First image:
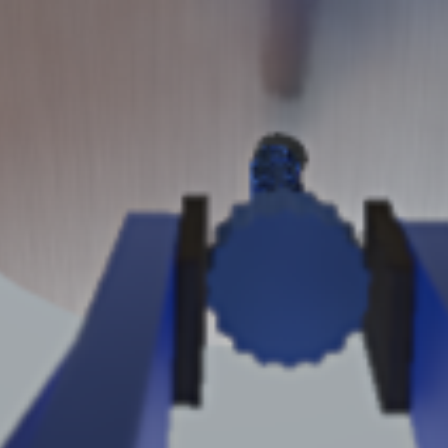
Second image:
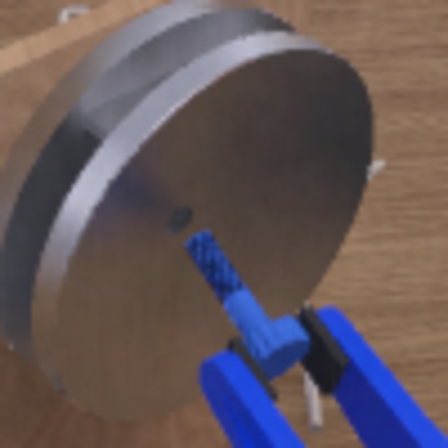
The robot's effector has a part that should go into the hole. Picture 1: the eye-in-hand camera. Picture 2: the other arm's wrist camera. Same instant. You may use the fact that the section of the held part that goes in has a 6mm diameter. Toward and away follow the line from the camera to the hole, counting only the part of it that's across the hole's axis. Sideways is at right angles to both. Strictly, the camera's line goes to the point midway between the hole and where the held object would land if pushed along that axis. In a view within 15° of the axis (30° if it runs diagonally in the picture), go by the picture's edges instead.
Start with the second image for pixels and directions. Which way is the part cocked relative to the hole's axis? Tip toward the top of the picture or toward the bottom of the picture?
Up
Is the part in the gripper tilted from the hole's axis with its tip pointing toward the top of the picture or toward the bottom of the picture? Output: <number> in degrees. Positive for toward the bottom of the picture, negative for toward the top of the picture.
-16.8
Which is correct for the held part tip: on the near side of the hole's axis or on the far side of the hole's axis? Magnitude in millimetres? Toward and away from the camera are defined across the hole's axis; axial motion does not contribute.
1.5 mm to the far side
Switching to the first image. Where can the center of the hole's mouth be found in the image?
(280,156)
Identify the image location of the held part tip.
(274,167)
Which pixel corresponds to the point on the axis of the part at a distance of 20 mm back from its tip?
(282,240)
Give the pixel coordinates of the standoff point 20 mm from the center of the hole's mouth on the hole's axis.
(255,266)
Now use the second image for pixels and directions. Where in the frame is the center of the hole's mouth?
(179,220)
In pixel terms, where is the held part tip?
(197,240)
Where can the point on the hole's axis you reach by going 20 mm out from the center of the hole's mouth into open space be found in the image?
(249,273)
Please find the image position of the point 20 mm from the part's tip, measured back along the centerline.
(250,319)
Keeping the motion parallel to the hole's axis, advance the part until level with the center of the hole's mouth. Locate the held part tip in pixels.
(179,227)
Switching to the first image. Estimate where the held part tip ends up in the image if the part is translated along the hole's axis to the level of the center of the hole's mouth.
(280,143)
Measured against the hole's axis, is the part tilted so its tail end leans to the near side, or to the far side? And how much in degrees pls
16.6 deg to the near side
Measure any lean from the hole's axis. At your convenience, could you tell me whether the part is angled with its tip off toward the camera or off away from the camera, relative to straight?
Away
